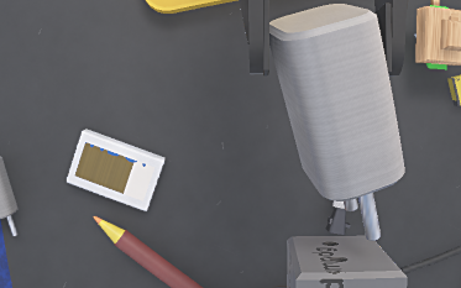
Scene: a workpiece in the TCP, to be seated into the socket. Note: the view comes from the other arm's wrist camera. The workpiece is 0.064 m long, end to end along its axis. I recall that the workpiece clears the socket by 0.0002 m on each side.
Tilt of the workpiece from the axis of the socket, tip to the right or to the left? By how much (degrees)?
right, 12°
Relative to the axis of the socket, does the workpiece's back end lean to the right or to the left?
left
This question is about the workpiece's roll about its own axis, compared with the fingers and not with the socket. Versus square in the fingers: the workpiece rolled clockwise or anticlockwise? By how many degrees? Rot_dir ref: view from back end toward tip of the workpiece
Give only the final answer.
anticlockwise, 11°
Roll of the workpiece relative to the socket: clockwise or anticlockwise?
anticlockwise
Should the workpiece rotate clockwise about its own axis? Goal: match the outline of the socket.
yes
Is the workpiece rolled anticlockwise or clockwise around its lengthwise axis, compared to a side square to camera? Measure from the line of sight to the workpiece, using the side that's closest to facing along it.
anticlockwise
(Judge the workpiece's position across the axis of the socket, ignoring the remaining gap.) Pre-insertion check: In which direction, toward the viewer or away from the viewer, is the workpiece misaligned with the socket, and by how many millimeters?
Toward the viewer, 3.8 mm
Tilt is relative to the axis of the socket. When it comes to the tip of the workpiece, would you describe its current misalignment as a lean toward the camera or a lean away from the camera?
Away
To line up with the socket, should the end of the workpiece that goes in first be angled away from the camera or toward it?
toward
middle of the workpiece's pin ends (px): x=362, y=222
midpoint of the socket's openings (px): x=334, y=251
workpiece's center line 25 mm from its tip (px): x=347, y=149
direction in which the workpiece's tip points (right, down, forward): [0.26, 0.87, 0.42]
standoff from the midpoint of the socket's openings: 10.3 mm
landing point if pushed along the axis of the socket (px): x=360, y=255
